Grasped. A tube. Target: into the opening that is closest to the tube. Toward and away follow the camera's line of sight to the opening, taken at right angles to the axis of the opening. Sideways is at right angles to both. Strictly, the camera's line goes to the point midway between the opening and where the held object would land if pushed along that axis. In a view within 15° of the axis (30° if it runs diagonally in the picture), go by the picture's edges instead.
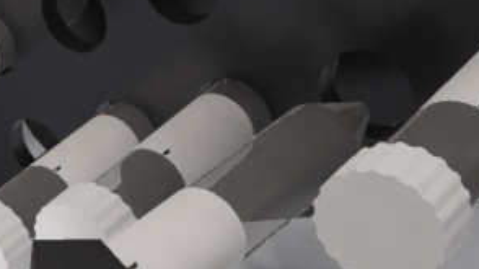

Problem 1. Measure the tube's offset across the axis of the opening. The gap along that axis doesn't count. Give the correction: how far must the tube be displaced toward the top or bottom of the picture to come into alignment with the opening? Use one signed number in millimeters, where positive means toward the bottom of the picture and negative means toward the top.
-1.5 mm
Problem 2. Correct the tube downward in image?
No
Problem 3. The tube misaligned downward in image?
Yes
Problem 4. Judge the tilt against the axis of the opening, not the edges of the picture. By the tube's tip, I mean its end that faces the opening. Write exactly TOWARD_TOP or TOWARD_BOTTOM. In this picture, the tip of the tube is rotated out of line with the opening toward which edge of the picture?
TOWARD_BOTTOM
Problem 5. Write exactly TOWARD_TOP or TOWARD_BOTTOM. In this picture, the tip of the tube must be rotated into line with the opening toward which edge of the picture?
TOWARD_TOP
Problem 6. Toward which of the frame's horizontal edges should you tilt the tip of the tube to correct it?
Toward the top edge
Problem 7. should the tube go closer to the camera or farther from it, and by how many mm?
closer to the camera, 1.0 mm
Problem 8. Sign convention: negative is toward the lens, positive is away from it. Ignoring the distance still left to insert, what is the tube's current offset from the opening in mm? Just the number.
1.0
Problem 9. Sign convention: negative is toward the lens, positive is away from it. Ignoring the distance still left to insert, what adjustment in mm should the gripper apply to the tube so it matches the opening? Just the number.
-1.0
